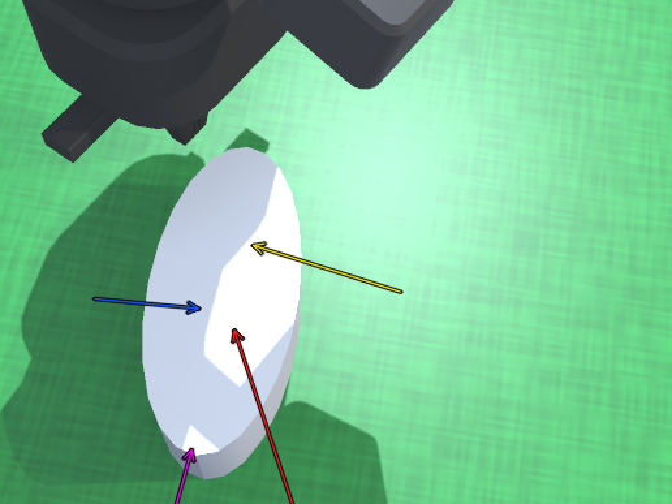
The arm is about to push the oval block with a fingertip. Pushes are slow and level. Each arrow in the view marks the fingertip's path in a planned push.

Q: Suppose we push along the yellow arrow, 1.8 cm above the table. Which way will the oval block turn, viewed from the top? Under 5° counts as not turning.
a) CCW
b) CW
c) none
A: a
